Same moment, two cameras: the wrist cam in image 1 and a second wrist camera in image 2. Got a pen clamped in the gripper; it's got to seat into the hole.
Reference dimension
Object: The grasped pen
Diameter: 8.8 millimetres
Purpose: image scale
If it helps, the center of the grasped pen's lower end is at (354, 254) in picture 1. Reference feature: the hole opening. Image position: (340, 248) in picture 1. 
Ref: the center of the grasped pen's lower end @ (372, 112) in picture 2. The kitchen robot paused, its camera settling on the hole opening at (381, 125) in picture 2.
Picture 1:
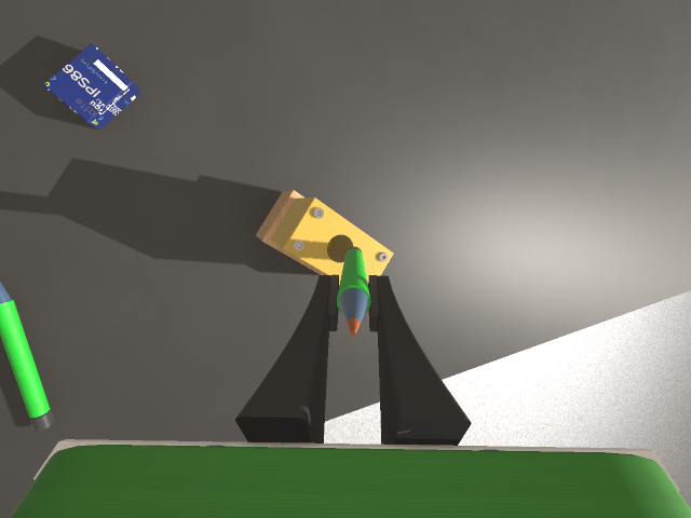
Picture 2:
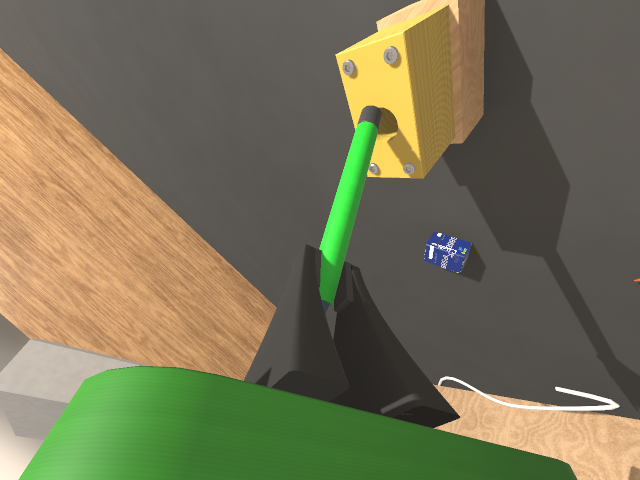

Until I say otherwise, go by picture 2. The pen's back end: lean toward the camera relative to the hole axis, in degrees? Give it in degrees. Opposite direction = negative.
1

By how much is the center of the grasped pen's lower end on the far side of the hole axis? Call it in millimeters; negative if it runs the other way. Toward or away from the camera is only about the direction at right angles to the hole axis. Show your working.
Picture 2: leading end at (372, 112), hole at (381, 125)
Picture 1: leading end at (354, 254), hole at (340, 248)
Let g be the gap along the axis, d the offset away from picture 2's camera, and s the offset downward in picture 2
s ≈ -6.5 mm
In picture 2 it looks 0.1 mm out along the axis: 0.59 g + 0.81 d + 0.03 s = 0.1
In picture 1 it looks 0.1 mm across the axis (down is positive): -0.95 d + 0.3 s = 0.1
Solving: g = 3.5 mm, d = -2.2 mm
So: -2.2

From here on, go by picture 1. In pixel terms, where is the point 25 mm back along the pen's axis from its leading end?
(353, 262)

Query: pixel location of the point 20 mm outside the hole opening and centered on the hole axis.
(356, 254)

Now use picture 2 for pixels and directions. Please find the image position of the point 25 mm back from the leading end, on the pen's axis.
(358, 159)

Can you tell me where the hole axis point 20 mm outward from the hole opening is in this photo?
(357, 147)

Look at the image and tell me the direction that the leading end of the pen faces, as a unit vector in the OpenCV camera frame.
[0.27, -0.89, 0.38]

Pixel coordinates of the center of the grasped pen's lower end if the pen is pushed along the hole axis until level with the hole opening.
(376, 109)

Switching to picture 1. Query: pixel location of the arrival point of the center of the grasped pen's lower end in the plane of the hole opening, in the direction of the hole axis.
(351, 253)
